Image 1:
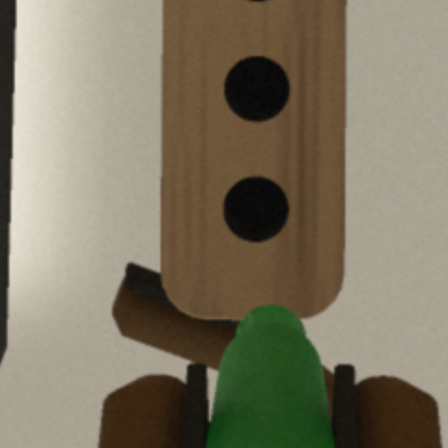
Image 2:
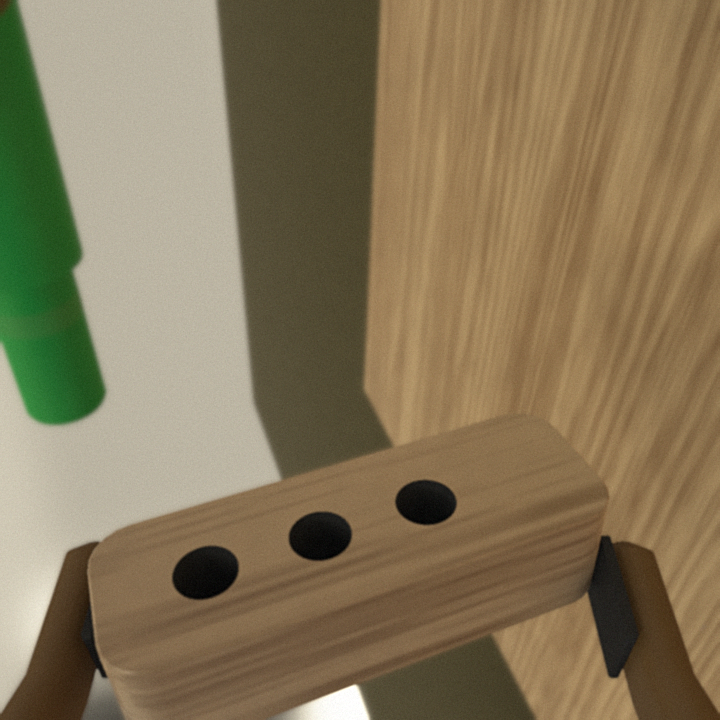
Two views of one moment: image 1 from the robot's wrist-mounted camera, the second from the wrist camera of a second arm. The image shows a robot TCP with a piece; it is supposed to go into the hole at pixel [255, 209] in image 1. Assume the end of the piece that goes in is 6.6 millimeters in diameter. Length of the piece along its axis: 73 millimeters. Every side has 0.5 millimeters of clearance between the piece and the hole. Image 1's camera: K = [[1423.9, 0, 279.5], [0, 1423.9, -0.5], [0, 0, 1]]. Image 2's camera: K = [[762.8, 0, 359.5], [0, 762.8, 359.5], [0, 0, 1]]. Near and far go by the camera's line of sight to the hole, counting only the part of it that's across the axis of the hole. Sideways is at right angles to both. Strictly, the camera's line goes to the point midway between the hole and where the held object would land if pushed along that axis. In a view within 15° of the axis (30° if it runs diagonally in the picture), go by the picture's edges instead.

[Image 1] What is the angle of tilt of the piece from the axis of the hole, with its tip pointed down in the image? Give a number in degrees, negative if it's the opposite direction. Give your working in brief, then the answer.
Tip at (271,339)
30 mm back along its center line: (270,431)
If it were straight, that would be at (265,439)
The difference has a component of 7.3 px up in the image
At about 13.88 px/mm, that's 7.3 / 13.88 = 0.5 mm
Its rear end leans asin(0.5 / 30) = 1° that way, so its tip points down in the image
So: 1
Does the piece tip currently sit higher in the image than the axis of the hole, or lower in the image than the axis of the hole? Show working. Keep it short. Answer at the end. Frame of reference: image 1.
Tip at (271,339), hole at (255,209)
Gap along the axis ≈ 29.2 mm
Pushed straight in, it lands at (274,278)
Its miss has a component of 68.7 px down in the image
Scale that way ≈ 8.8 px/mm
Offset = 68.7 / 8.8 = 7.8 mm
So: lower
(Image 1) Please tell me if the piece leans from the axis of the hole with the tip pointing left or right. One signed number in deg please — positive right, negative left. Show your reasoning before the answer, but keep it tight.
Tip at (271,339)
30 mm back along its center line: (270,431)
If it were straight, that would be at (265,439)
The difference has a component of 5.2 px right
At about 13.88 px/mm, that's 5.2 / 13.88 = 0.4 mm
Its rear end leans asin(0.4 / 30) = 1° that way, so its tip points left
So: -1
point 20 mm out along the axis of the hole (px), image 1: (250,239)
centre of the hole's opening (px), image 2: (205,571)
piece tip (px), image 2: (67,401)
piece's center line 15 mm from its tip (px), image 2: (17,244)
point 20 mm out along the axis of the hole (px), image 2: (173,440)
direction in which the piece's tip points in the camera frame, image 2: [0.02, 0.80, 0.60]
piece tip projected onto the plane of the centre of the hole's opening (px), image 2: (138,609)
